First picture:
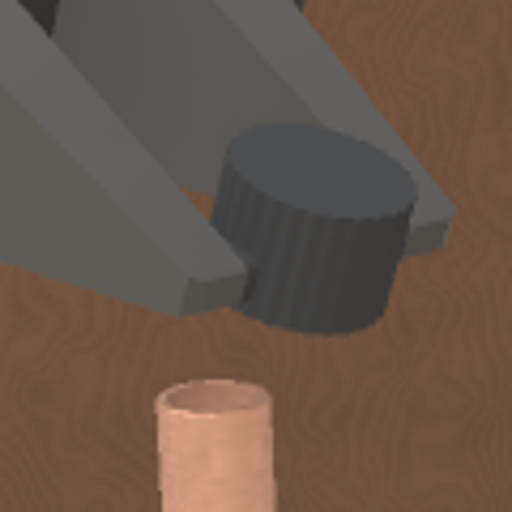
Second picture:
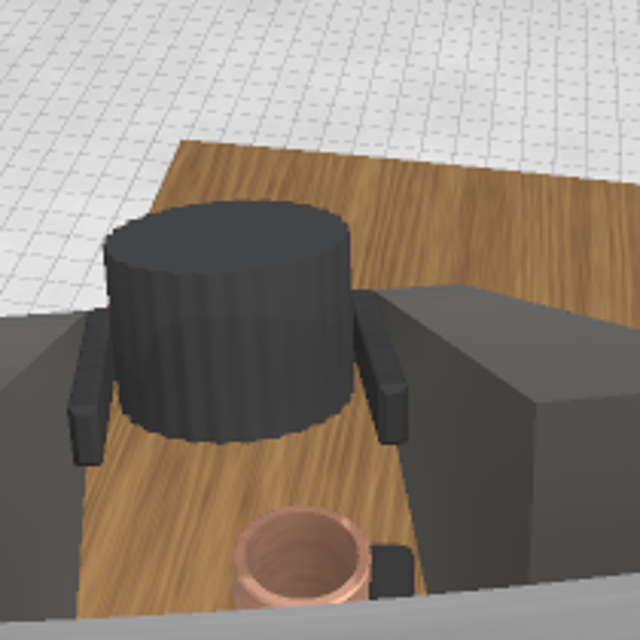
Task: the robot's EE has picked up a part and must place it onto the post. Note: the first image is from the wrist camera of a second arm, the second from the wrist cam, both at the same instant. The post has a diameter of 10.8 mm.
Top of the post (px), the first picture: (213, 396)
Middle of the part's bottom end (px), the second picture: (236, 391)
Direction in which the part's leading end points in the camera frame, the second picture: [0.08, 0.94, 0.33]
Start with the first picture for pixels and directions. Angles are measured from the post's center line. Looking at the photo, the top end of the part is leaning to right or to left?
right
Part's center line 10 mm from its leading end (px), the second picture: (228, 265)
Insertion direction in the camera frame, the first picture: [-0.01, 0.94, 0.35]
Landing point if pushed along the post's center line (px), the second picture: (240, 492)
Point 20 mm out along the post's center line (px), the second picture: (304, 364)
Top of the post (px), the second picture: (301, 554)
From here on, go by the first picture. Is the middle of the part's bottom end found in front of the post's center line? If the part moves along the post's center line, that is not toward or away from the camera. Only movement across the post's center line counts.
Yes
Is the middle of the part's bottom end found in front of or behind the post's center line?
In front
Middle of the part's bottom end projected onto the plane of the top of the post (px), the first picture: (298, 399)
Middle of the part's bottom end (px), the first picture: (293, 285)
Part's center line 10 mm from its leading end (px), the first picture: (317, 193)
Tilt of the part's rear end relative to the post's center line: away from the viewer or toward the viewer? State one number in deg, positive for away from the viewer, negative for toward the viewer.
-13
